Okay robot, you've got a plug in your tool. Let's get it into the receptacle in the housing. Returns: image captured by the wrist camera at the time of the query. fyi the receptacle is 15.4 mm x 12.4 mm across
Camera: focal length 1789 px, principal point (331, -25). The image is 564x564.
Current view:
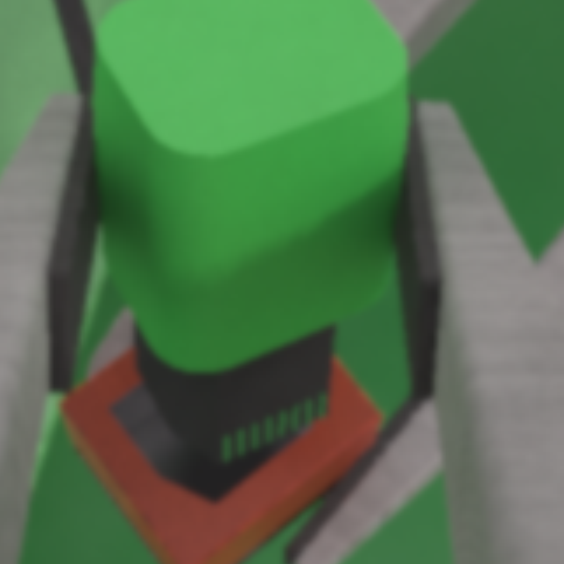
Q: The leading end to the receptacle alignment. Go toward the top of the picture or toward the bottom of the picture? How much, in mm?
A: Down, 1 mm
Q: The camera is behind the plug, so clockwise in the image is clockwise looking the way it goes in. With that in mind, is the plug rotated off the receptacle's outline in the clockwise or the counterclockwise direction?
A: It's rotated off in the clockwise direction.
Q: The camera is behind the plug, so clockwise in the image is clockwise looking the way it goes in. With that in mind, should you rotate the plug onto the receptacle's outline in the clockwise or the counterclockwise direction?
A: Rotate it in the counterclockwise direction.
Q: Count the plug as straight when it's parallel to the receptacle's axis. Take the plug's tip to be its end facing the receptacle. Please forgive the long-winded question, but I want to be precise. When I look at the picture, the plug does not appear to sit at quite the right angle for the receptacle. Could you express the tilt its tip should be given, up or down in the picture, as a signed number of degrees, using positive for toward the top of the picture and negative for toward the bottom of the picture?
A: +21°
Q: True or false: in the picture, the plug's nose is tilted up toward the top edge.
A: False
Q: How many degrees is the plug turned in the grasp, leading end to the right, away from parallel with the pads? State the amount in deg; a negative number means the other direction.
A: 0
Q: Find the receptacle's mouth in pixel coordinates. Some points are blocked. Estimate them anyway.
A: (220, 409)
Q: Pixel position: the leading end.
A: (242, 388)
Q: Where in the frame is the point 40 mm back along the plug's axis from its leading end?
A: (251, 60)
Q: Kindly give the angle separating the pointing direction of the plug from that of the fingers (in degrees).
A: 70°
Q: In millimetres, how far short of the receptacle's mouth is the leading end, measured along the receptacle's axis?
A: Hard to tell from nearly end-on: probably 3 to 20 mm. A look from the side would help.
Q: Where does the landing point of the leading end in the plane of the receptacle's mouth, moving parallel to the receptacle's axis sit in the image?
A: (241, 402)
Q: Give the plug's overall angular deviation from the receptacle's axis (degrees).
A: 21°
